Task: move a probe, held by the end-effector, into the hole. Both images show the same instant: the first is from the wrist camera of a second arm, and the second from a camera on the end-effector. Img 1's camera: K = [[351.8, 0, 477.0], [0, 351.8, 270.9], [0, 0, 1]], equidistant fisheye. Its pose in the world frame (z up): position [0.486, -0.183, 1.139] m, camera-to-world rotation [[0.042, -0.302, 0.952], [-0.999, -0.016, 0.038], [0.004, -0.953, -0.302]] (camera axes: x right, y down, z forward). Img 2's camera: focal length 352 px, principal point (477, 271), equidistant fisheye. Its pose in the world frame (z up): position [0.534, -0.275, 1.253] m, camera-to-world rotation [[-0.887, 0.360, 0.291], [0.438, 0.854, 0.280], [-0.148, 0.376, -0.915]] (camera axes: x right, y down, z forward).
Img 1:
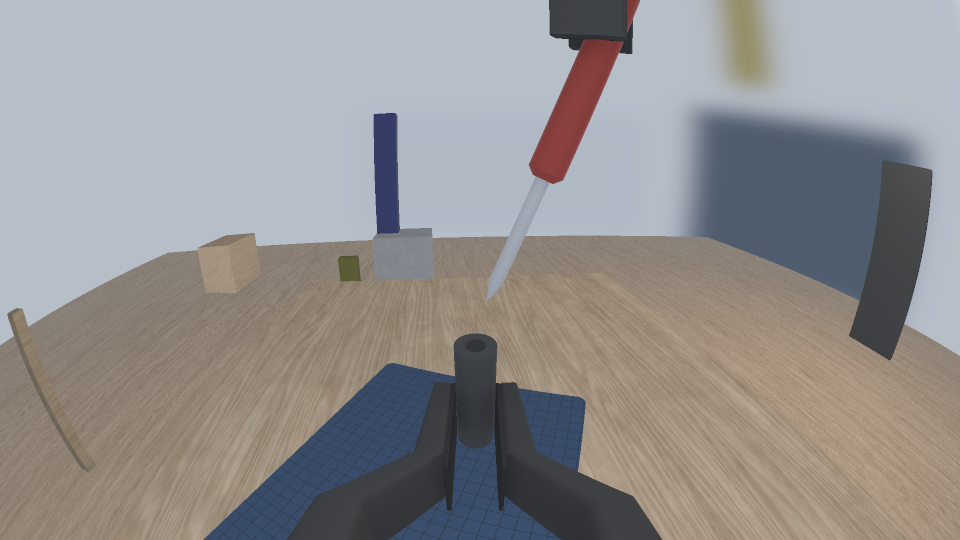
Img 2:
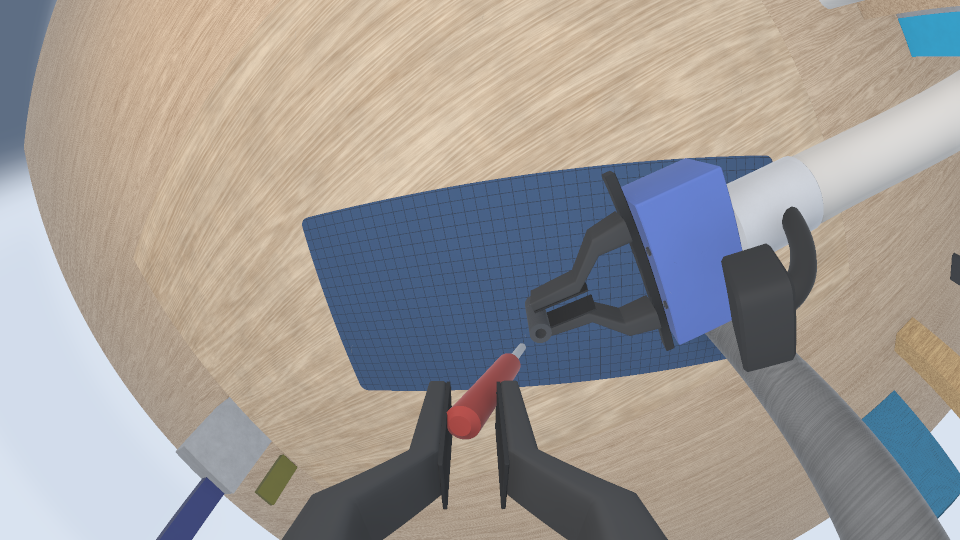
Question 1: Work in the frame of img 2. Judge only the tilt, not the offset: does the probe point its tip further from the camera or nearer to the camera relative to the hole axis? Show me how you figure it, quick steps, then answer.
Tip at (523, 344)
50 mm back along its center line: (502, 372)
If it were straight, that would be at (531, 409)
The difference has a component of 34.7 px nearer to the camera
At about 1.97 px/mm, that's 34.7 / 1.97 = 17.6 mm
Its rear end leans asin(17.6 / 50) = 21° that way, so its tip points further from the camera
Answer: Further
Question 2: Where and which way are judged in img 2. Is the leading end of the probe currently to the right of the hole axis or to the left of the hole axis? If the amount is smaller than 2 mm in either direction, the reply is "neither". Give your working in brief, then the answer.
Tip at (523, 344), hole at (540, 333)
Gap along the axis ≈ 9.3 mm
Pushed straight in, it lands at (522, 335)
Its miss has a component of 18.1 px to the left
Scale that way ≈ 1.86 px/mm
Offset = 18.1 / 1.86 = 9.7 mm
Answer: Left
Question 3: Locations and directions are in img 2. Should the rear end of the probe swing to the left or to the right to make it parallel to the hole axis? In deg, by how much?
10° right
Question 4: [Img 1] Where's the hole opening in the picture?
(475, 345)
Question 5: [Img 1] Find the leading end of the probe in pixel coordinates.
(487, 299)
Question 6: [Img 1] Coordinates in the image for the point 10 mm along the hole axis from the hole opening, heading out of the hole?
(475, 314)
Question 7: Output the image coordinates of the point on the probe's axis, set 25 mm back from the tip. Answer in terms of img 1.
(524, 219)
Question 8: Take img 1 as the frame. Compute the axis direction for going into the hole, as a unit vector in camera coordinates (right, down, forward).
[0.00, 0.92, 0.40]
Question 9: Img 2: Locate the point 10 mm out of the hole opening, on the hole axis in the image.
(542, 343)
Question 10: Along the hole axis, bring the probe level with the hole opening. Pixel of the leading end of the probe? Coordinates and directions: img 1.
(486, 327)
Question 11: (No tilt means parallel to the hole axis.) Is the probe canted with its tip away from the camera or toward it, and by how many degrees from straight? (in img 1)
Tip toward the camera, 4°
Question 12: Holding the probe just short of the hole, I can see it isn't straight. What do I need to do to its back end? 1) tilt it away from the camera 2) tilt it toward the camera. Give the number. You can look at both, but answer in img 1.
2
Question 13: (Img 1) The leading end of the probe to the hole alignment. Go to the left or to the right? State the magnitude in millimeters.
3.2 mm left
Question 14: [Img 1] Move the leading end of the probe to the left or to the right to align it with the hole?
Left
